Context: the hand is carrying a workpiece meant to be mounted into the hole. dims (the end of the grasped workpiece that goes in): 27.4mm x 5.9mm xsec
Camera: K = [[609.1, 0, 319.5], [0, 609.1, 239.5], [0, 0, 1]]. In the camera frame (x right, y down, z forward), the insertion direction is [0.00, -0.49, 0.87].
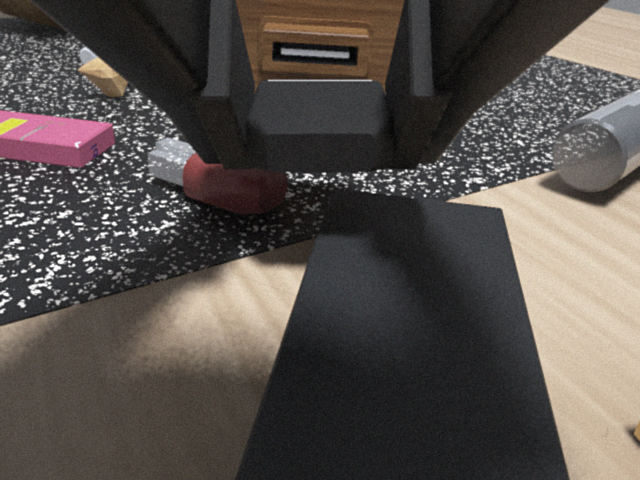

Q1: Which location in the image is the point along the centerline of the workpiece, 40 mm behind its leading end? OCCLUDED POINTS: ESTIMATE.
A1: (320, 144)
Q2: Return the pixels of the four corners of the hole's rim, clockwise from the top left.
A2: (272, 41), (358, 46), (357, 66), (272, 61)
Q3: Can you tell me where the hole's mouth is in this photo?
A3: (315, 53)
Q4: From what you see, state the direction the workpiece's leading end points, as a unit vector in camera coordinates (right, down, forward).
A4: [0.00, -0.49, 0.87]
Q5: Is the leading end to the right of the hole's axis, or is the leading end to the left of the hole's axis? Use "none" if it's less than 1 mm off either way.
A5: right
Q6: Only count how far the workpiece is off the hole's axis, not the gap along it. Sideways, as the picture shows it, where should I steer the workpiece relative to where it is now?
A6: Further left
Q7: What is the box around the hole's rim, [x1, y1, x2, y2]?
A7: [272, 41, 358, 66]
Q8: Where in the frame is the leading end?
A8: (319, 91)
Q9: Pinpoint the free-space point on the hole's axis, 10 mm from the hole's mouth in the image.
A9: (314, 60)
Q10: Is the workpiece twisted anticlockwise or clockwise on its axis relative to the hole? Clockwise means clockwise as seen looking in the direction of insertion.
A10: anticlockwise
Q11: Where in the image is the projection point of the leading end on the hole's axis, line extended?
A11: (314, 90)
